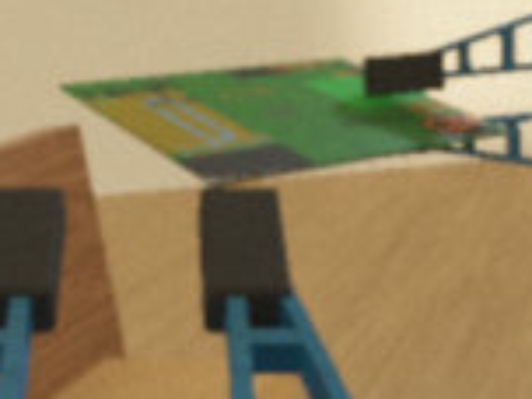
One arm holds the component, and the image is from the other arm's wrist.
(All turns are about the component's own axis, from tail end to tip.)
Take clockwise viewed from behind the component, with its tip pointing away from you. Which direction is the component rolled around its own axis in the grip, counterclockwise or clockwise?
Counterclockwise
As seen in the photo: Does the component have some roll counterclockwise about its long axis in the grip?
No
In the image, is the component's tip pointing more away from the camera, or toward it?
Toward
